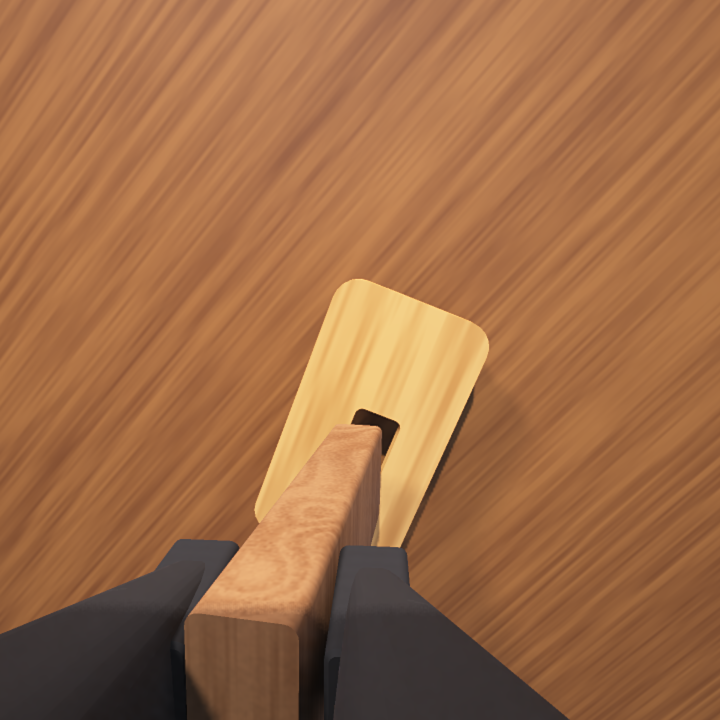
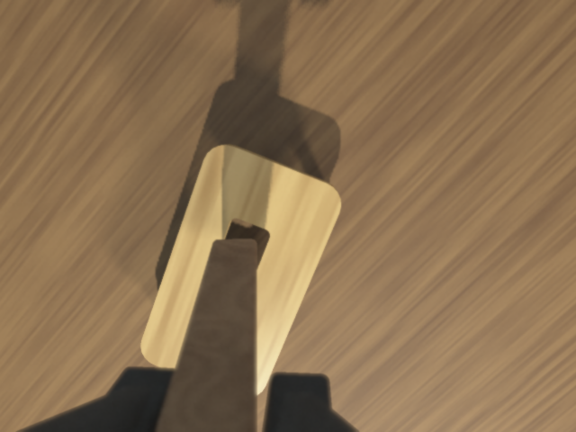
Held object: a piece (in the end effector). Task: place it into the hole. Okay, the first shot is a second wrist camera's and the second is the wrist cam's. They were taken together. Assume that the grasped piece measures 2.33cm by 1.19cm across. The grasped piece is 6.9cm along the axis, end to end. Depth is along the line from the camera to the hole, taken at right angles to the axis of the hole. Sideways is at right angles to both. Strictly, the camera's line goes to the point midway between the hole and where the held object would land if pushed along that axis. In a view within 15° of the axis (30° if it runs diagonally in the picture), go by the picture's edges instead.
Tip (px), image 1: (356, 471)
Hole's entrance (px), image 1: (363, 454)
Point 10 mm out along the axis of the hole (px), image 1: (362, 470)
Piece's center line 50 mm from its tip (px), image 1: (297, 601)
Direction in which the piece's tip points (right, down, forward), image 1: [0.15, -0.14, 0.98]
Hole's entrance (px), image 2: (238, 260)
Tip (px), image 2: (235, 279)
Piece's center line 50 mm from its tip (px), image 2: (219, 413)
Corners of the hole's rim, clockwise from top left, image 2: (231, 216), (272, 231), (244, 302), (205, 287)
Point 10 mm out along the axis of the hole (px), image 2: (232, 271)
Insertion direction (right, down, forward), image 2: [0.04, -0.20, 0.98]
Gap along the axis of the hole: 12.8 mm
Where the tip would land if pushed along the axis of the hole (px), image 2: (242, 263)
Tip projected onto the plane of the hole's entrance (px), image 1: (359, 450)
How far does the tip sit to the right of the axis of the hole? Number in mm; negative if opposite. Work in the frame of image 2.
1.6
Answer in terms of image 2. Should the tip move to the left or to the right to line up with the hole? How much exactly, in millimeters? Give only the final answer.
Left, 1.6 mm
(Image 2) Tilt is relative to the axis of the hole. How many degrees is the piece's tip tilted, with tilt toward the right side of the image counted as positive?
-8°
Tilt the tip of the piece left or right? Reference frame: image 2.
Right
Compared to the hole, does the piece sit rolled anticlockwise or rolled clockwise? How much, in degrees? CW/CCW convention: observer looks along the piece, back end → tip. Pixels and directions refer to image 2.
Anticlockwise, 20°
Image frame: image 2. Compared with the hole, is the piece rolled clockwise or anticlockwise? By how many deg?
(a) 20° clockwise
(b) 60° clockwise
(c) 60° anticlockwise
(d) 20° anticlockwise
d
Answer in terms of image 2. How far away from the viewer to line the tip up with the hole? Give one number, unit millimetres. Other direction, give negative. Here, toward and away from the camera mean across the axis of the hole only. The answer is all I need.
-0.5
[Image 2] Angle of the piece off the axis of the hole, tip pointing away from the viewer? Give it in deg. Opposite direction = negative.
0
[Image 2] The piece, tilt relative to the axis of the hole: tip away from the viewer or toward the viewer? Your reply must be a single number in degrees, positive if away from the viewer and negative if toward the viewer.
0
